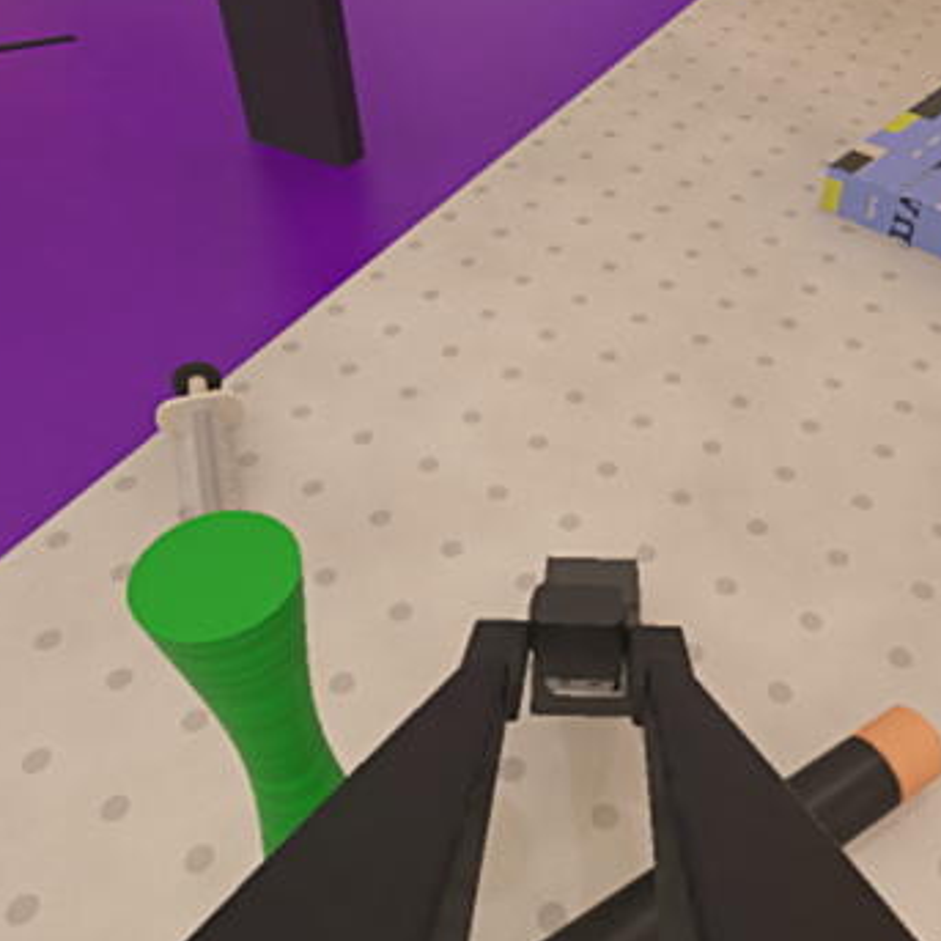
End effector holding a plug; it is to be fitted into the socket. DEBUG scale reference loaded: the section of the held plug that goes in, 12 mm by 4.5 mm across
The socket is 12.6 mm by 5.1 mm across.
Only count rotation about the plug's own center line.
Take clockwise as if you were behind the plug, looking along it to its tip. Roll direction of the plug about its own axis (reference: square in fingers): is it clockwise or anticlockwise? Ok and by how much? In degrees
1° clockwise

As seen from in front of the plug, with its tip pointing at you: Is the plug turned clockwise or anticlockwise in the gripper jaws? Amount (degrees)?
1° anticlockwise
